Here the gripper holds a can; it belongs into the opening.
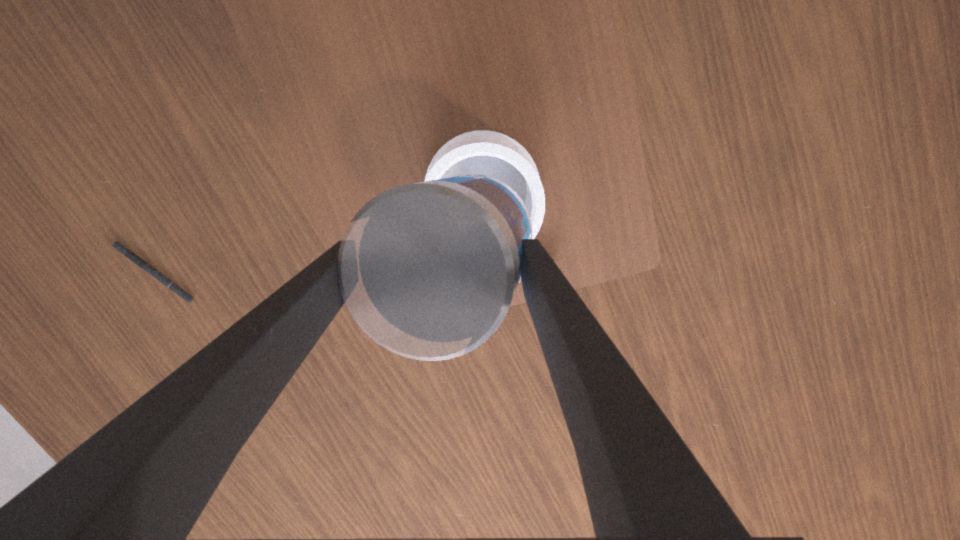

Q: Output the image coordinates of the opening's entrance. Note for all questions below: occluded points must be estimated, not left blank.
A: (482, 206)
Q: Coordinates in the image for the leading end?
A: (475, 232)
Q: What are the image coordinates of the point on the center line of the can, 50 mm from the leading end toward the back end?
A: (453, 250)
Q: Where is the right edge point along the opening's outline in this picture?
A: (532, 206)
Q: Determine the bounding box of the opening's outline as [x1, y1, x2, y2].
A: [432, 155, 532, 253]
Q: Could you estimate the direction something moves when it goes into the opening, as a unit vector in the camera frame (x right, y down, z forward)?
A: [0.00, -0.36, 0.93]
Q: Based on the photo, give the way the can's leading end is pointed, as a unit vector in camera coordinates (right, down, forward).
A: [0.16, -0.21, 0.96]
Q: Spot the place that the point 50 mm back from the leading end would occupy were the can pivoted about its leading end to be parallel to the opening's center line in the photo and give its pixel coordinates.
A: (473, 270)
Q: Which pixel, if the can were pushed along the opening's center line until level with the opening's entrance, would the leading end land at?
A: (476, 208)
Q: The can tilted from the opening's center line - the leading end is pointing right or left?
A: right
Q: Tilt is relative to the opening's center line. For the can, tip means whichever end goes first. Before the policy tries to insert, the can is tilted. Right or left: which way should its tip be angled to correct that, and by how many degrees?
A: Left, 9 degrees
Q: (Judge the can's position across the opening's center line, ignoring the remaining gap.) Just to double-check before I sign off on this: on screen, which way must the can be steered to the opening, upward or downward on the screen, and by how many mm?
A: Upward, 0.9 mm
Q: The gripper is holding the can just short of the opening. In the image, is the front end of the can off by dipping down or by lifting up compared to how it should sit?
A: down
